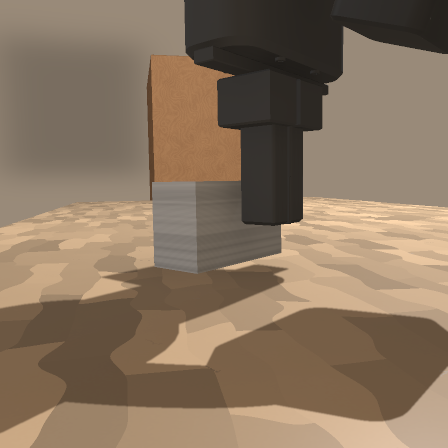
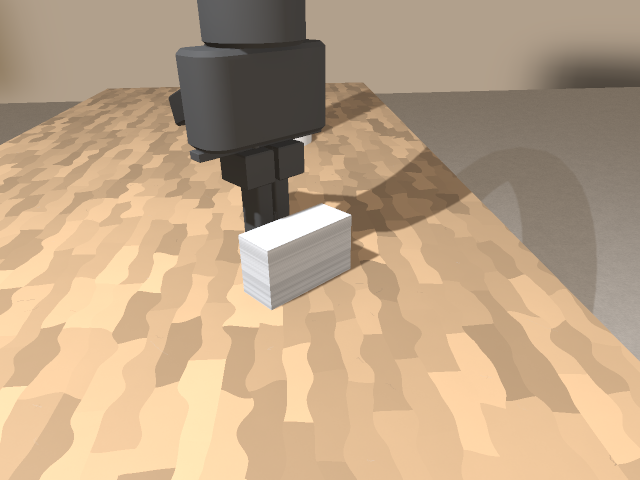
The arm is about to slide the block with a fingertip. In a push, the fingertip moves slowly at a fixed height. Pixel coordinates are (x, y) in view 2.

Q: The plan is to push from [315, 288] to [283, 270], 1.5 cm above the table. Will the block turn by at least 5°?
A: Yes
